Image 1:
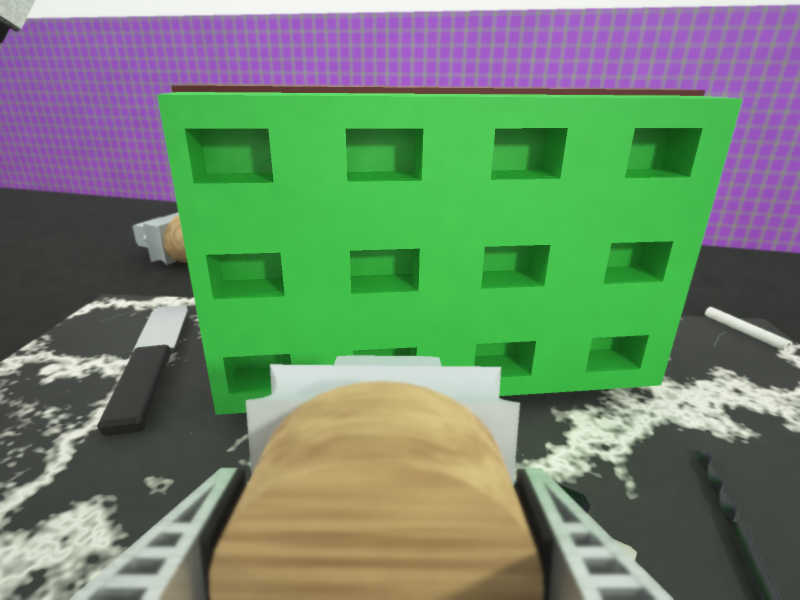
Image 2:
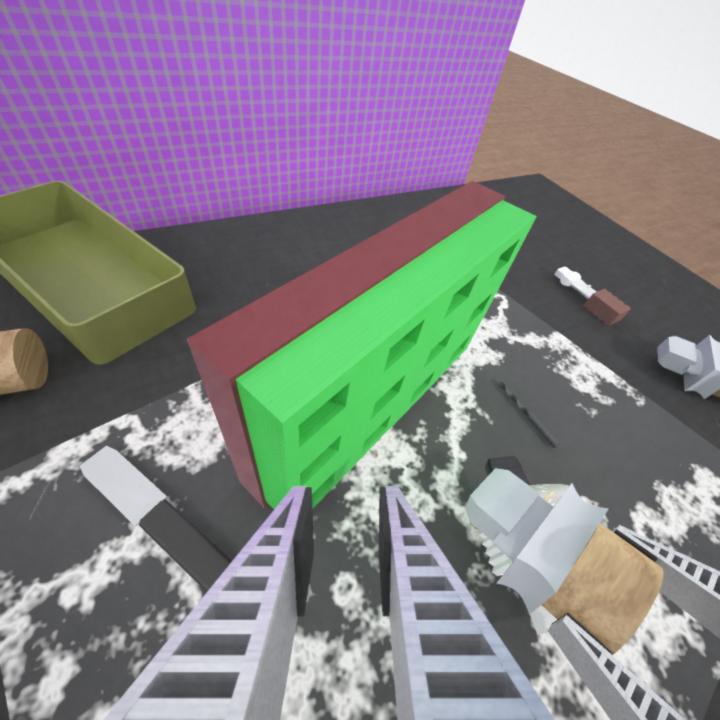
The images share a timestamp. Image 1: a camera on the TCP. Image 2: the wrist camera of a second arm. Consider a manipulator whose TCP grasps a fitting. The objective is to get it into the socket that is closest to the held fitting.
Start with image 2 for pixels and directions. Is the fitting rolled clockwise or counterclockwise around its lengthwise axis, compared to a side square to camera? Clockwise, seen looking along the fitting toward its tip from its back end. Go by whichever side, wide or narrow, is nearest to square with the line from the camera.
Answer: Clockwise

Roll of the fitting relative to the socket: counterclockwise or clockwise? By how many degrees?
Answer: Clockwise, 0.6°

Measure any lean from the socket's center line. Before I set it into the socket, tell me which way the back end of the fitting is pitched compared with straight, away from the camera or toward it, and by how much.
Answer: Toward the camera by 12.6°

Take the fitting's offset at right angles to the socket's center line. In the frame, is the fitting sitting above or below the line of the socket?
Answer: Below

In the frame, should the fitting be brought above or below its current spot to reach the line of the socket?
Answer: Above
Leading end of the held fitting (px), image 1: (388, 380)
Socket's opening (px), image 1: (385, 271)
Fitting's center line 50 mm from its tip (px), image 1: (382, 495)
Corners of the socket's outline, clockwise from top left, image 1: (349, 250), (419, 248), (418, 291), (351, 293)
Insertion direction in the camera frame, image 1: [-0.12, -0.42, 0.90]
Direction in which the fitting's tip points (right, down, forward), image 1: [0.00, -0.25, 0.97]
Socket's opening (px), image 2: (387, 397)
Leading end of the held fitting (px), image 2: (480, 488)
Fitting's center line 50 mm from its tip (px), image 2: (577, 568)
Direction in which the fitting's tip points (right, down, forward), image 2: [-0.67, -0.50, 0.55]
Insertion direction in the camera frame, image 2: [-0.75, -0.57, 0.35]
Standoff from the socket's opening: 67 mm
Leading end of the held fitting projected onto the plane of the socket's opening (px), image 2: (380, 408)
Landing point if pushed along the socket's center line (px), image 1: (371, 285)

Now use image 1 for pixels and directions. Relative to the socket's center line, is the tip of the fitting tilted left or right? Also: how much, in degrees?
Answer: Right, 4.9°

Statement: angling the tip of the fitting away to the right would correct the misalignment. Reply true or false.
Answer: false

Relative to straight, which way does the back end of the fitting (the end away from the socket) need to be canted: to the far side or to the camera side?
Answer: Far side

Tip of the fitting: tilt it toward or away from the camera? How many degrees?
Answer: Toward, 11.6°
